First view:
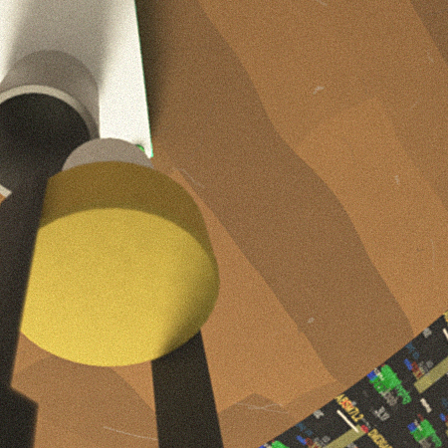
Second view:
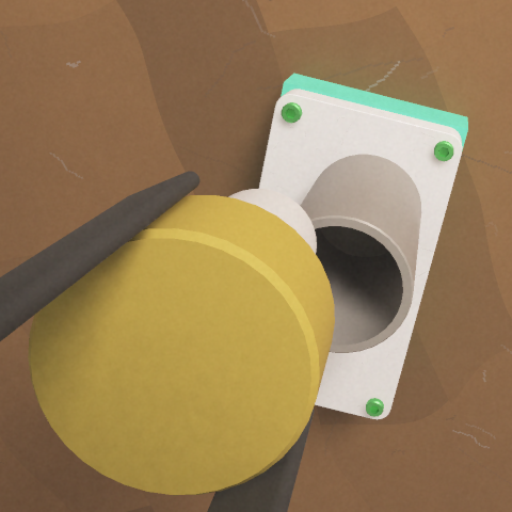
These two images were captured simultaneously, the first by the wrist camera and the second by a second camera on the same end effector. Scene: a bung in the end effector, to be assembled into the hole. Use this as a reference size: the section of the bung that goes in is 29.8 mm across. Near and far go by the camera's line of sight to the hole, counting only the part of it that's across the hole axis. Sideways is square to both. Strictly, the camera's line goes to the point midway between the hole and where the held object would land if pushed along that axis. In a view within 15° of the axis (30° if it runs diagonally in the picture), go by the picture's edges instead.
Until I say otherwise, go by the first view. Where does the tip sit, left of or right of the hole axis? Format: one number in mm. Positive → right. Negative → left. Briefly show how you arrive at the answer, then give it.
Tip at [108, 180], hole at [35, 147]
Gap along the axis ≈ 6.3 mm
Pushed straight in, it lands at [107, 170]
Its miss has a component of 74.8 px right
Scale that way ≈ 3.68 px/mm
Offset = 74.8 / 3.68 = 20.3 mm
Final answer: 20.3
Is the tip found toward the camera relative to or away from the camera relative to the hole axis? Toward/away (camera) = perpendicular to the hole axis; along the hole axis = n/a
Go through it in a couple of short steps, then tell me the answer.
The first view: tip at [108, 180], hole at [35, 147]
The second view: tip at [260, 243], hole at [337, 287]
Let g be the gap along the axis, d the offset away from the first view's camera, and s the offset to the right in the first view
s ≈ 20.3 mm
In the first view it looks 3.1 mm out along the axis: 0.38 g + 0.91 d - 0.18 s = 3.1
In the second view it looks -3.5 mm out along the axis: 0.52 g - 0.84 d - 0.14 s = -3.5
Solving: g = 6.4 mm, d = 4.7 mm
Final answer: Away
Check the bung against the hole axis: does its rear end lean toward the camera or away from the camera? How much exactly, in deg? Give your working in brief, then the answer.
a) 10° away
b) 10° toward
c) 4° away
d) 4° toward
If it were straight, the bung would be seen about 25° from end-on
It's seen about 29° from end-on
Its rear end leans 29 - 25 = 4° away from the camera, so its tip points toward the camera
Final answer: c
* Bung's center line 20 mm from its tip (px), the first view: [109, 222]
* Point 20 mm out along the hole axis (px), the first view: [26, 178]
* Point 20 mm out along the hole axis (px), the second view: [319, 338]
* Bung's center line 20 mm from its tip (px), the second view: [230, 285]
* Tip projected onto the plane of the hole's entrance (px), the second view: [268, 230]
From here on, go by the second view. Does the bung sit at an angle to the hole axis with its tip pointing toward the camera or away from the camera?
Away
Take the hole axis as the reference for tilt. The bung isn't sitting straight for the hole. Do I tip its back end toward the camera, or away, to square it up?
Away
